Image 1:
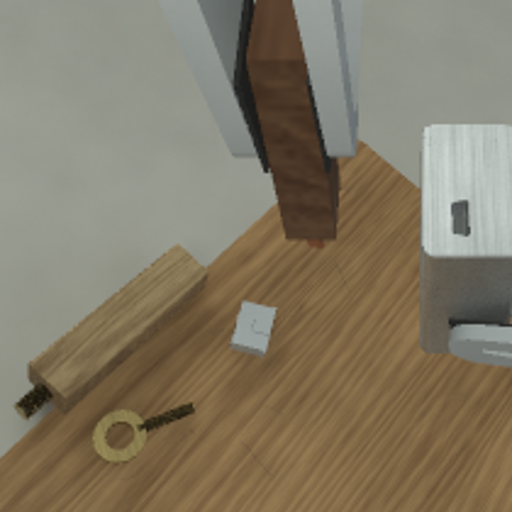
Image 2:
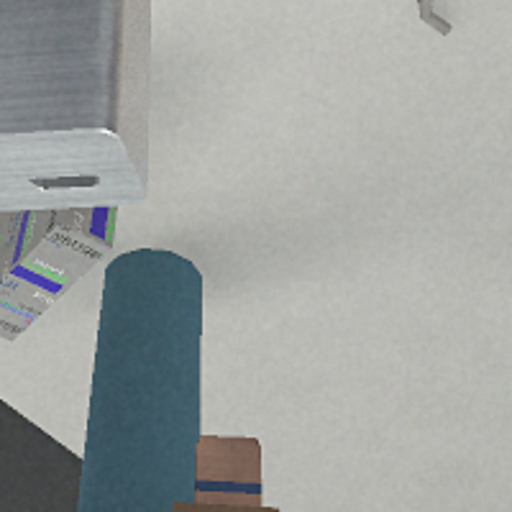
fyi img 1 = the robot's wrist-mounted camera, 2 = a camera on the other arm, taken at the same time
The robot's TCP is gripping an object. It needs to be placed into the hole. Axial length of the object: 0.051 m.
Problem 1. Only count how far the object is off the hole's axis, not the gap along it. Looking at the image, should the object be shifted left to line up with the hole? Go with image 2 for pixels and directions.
Yes
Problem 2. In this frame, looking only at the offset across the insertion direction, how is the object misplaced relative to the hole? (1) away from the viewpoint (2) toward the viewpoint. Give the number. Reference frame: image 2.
1
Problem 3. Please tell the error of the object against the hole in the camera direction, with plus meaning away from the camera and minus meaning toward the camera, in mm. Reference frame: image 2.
+23.4 mm
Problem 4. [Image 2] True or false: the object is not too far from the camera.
False
